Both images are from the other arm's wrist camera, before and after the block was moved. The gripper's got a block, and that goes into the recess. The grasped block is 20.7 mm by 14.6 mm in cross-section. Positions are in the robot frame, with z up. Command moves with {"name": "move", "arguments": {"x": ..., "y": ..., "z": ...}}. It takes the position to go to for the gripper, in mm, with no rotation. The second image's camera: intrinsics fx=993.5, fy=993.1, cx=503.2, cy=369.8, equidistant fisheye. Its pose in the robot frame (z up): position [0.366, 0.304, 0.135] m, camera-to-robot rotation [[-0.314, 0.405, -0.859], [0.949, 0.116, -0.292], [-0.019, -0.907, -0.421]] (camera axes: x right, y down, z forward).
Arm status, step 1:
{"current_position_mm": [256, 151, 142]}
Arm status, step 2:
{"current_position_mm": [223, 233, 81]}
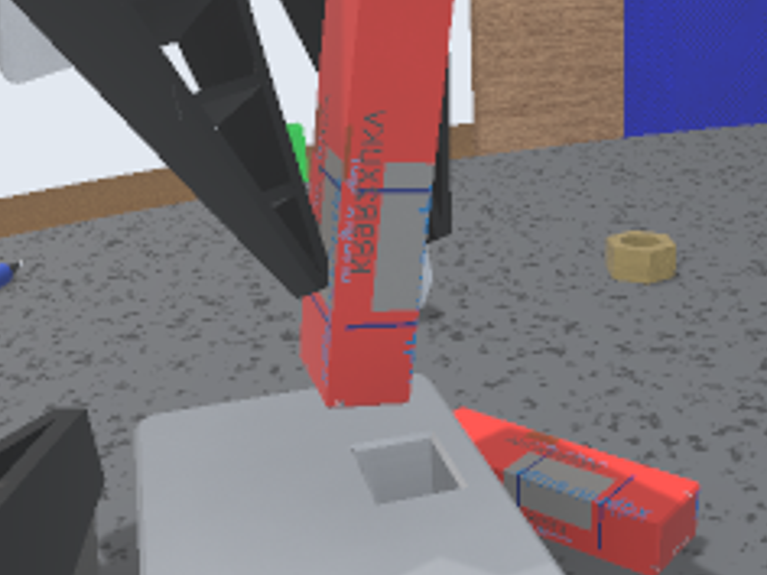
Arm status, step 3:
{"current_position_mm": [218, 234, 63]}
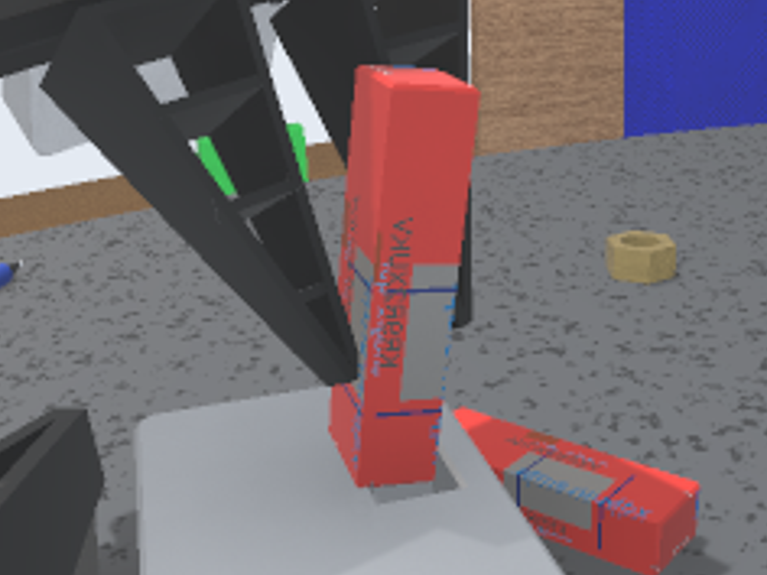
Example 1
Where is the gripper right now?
[218, 234, 63]
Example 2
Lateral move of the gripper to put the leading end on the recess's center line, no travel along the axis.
{"name": "move", "arguments": {"x": 216, "y": 239, "z": 63}}
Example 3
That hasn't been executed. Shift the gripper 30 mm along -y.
{"name": "move", "arguments": {"x": 218, "y": 204, "z": 63}}
